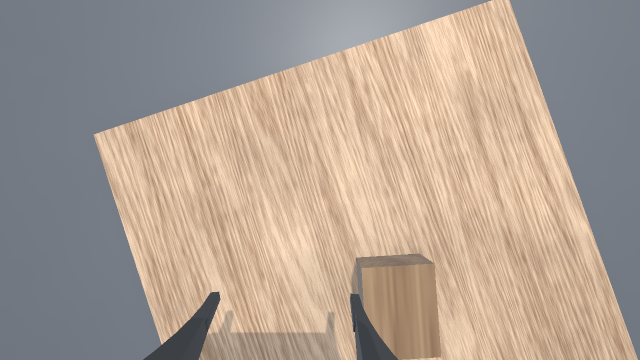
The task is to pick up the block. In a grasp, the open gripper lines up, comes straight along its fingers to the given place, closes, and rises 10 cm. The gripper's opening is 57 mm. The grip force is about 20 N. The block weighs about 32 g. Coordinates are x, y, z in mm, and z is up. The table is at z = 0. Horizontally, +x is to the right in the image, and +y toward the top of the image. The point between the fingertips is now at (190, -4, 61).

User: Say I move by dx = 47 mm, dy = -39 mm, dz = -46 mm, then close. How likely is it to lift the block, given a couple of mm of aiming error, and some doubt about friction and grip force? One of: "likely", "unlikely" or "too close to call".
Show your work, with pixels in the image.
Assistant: Open fingertips: (325, 336) and (423, 337)
Their height above the table: 15 mm
Way in: a finger hits the block at (430, 357).
Answer: unlikely
